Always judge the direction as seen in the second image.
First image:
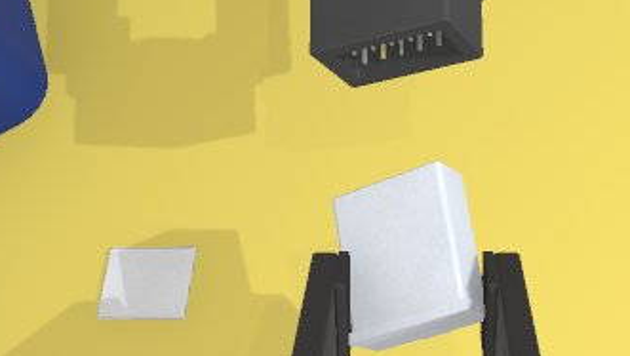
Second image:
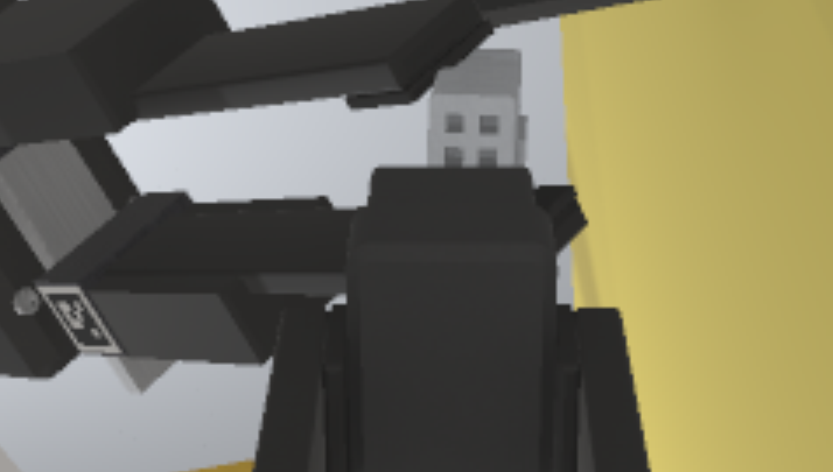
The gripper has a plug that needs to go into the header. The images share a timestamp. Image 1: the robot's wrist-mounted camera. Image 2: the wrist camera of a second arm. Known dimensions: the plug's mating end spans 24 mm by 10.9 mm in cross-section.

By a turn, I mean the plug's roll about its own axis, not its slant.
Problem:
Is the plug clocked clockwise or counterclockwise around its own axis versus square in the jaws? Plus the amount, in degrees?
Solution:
clockwise, 28.4°

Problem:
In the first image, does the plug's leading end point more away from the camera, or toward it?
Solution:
away
